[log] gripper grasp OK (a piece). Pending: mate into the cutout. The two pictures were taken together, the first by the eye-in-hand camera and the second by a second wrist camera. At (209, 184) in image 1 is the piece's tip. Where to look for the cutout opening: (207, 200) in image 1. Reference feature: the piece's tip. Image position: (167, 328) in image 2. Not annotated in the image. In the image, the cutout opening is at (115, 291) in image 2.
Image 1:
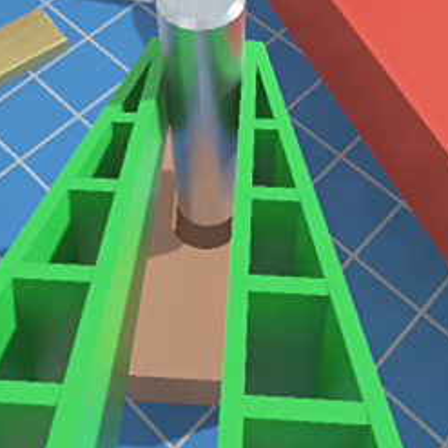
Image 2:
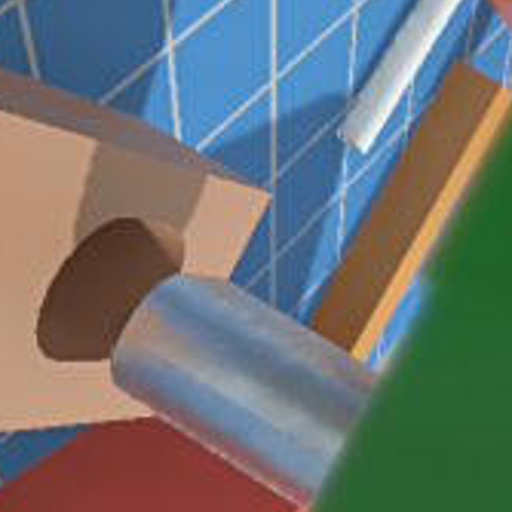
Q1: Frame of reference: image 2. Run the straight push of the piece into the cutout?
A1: Yes. It's lined up and straight, so push it straight in.
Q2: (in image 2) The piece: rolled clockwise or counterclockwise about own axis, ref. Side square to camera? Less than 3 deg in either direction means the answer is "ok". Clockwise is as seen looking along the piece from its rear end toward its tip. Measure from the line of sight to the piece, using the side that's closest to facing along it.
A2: counterclockwise
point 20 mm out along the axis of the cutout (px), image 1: (206, 162)
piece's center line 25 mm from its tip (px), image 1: (207, 131)
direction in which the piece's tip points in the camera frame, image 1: [0.00, 0.59, 0.81]
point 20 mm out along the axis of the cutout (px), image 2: (249, 375)
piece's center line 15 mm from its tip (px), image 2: (269, 391)
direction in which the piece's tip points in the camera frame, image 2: [-0.84, -0.50, 0.20]
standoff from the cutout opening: 8 mm
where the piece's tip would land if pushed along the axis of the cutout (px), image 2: (116, 295)
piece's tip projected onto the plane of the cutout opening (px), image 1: (209, 199)
